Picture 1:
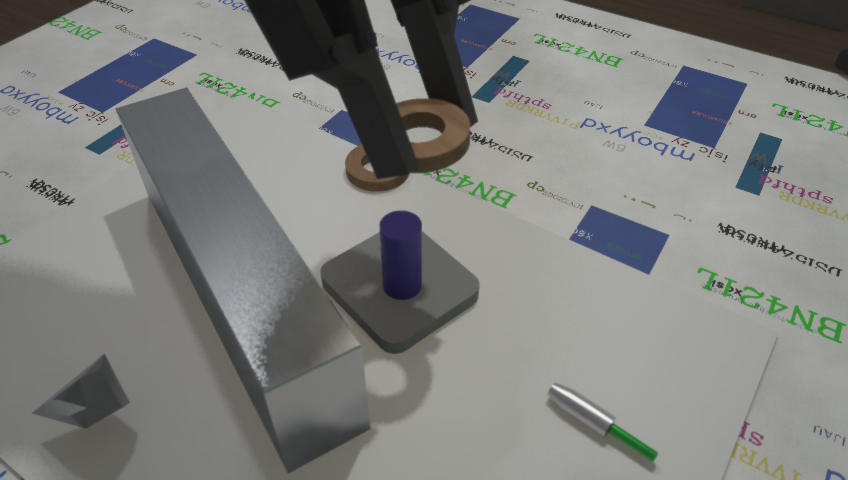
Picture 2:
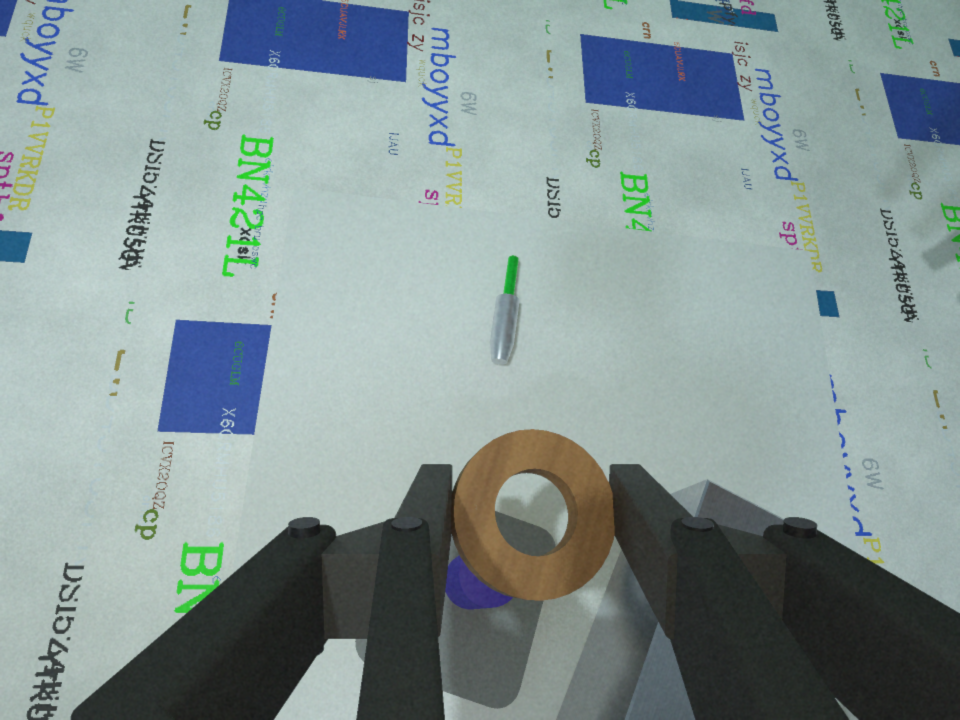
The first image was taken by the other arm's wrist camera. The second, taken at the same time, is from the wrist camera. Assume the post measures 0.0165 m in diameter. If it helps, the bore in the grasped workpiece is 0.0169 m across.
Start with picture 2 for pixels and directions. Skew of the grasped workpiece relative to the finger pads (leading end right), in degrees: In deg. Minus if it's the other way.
-11
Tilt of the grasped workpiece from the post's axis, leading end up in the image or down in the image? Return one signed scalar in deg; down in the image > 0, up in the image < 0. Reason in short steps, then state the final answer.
Leading end at [528, 514]
10 mm back along its center line: [541, 509]
If it were straight, that would be at [540, 507]
The difference has a component of 2.8 px down in the image
At about 5.29 px/mm, that's 2.8 / 5.29 = 0.5 mm
Its tail end leans asin(0.5 / 10) = 3° that way, so its leading end points up in the image
Answer: -3
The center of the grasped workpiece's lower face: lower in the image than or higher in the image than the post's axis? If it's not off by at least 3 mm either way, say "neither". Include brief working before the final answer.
Leading end at [528, 514], post at [490, 574]
Gap along the axis ≈ 43.4 mm
Pushed straight on, it lands at [490, 537]
Its miss has a component of 36.4 px up in the image
Scale that way ≈ 3.96 px/mm
Offset = 36.4 / 3.96 = 9.2 mm
Answer: higher
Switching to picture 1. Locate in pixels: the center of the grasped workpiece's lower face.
[420, 142]
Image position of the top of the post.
[400, 224]
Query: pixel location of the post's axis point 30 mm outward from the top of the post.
[399, 163]
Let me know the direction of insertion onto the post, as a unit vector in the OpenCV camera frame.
[-0.01, 0.70, 0.71]
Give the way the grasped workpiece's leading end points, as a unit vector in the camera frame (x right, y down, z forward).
[0.05, 0.70, 0.71]
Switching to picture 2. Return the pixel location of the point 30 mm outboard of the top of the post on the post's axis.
[514, 565]
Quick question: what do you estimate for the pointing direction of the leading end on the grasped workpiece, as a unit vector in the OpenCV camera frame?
[-0.19, 0.30, 0.94]
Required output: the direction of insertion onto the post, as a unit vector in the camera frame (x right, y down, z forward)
[-0.16, 0.35, 0.92]
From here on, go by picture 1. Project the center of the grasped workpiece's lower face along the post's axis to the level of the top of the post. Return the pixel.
[420, 234]
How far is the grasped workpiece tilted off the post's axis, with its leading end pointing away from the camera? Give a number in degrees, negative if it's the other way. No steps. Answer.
0
